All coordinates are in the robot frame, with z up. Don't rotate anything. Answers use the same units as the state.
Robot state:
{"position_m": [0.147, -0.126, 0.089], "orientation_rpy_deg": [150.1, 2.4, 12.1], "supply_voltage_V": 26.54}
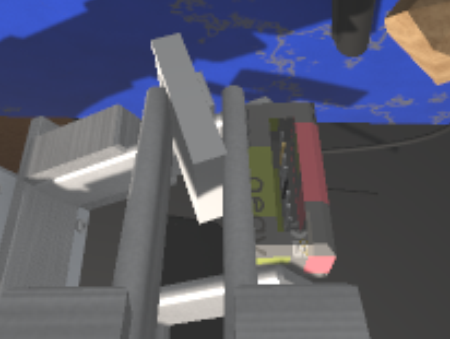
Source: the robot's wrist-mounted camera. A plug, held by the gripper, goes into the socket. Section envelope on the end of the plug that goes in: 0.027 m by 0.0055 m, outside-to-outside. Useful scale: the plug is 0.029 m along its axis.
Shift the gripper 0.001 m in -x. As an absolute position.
[0.146, -0.126, 0.089]
